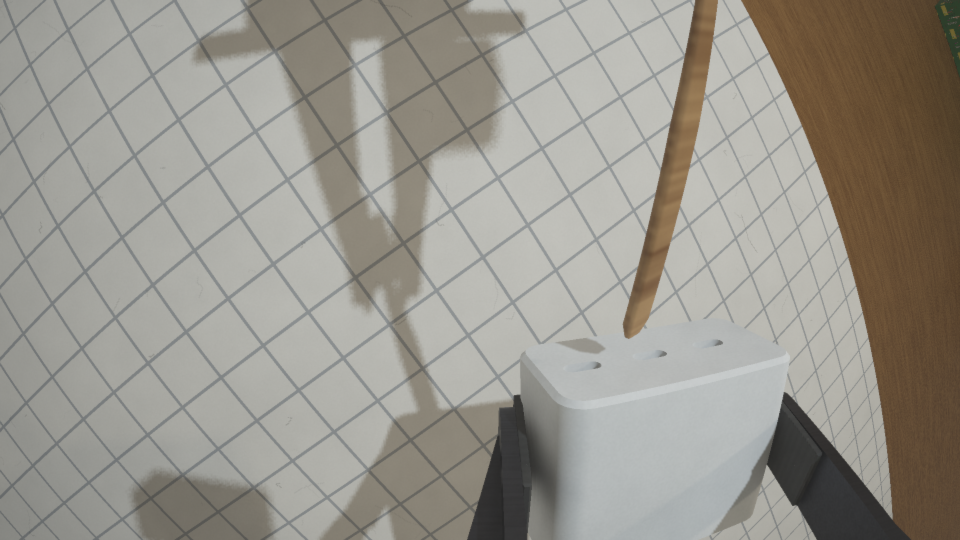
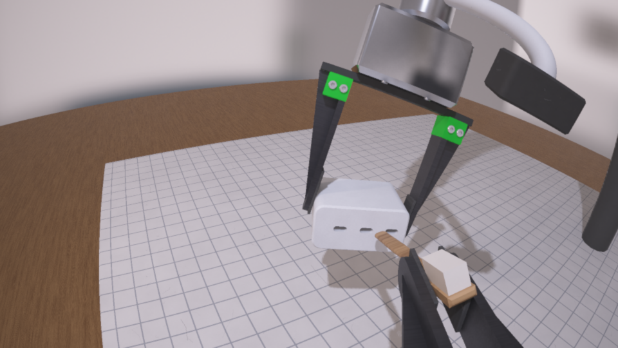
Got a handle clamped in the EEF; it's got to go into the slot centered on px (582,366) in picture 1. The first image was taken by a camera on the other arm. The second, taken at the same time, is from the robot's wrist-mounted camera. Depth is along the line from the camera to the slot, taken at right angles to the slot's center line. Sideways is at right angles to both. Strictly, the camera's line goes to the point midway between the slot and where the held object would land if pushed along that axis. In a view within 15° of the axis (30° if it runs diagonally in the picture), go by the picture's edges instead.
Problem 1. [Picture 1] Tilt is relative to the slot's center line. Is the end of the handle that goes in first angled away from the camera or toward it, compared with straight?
away

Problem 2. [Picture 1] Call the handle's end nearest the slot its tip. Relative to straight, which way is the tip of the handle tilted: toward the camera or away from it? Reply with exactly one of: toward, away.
away

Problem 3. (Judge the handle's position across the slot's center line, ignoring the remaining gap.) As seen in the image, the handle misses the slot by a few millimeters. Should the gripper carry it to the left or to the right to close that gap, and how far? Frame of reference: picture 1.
To the left, 11.6 mm

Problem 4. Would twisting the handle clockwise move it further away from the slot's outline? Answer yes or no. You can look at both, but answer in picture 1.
No

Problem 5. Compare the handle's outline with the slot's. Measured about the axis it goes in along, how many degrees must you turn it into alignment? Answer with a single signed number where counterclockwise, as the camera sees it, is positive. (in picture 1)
-23.2 degrees

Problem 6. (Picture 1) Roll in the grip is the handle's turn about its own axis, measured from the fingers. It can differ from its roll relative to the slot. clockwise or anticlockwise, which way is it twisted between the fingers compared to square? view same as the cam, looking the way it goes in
anticlockwise

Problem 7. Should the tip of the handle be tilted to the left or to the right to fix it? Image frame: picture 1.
The tip should be tilted to the right.

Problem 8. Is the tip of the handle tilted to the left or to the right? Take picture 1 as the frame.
The tip is tilted to the left.

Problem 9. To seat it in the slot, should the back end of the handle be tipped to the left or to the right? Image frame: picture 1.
left
